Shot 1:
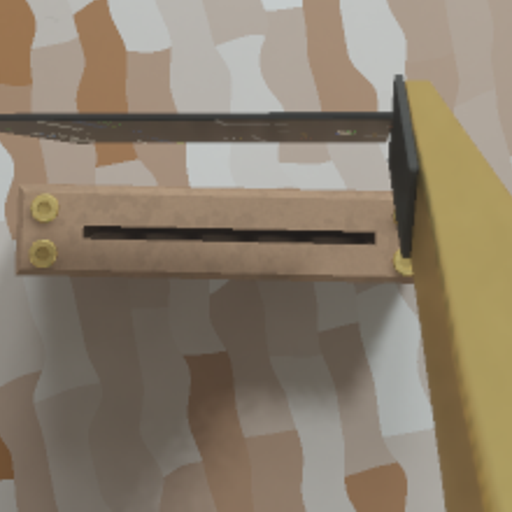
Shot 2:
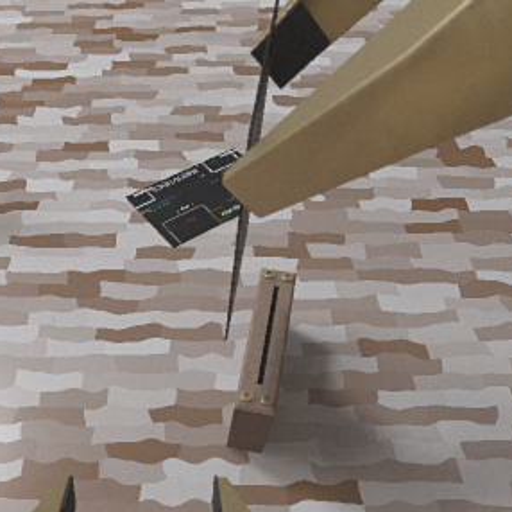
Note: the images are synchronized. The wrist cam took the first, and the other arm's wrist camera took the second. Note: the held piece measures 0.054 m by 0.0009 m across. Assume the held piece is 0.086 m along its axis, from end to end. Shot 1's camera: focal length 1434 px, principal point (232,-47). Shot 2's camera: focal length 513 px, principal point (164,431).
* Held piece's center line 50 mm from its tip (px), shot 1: (195,129)
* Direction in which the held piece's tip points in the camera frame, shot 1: [0.10, 0.16, 0.98]
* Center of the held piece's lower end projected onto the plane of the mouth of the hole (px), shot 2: (230,326)

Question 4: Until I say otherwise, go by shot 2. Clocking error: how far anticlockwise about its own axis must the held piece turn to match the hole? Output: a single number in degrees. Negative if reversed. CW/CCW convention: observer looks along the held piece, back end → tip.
-1
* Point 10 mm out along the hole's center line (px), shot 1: (229,237)
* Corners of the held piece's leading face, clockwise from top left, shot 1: (84,138), (378,137), (378,143), (84,143)
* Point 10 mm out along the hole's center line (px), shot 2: (272,317)
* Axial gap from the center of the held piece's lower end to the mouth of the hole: 26.5 mm
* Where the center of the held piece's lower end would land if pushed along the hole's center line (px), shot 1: (230,144)
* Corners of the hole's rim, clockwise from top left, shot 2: (274,285), (279,286), (262,385), (256,384)

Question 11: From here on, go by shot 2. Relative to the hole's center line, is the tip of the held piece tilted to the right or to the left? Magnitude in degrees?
0 deg

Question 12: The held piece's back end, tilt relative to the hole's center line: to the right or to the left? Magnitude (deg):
0 deg

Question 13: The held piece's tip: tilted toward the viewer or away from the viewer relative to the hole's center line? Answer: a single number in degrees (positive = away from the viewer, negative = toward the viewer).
6

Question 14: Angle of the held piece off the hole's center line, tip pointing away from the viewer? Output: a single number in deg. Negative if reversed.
6
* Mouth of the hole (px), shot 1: (229,235)
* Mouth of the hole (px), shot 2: (268,332)
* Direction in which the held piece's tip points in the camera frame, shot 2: [0.05, 0.38, 0.92]
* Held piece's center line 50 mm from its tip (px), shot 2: (250,179)
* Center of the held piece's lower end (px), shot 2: (236,283)
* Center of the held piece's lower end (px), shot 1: (230,140)
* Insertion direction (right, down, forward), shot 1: [0.00, 0.15, 0.99]

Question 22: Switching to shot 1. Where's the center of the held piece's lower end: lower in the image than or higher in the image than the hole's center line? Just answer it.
Higher

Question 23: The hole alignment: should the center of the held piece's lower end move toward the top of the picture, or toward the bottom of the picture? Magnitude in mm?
Down, 17.2 mm
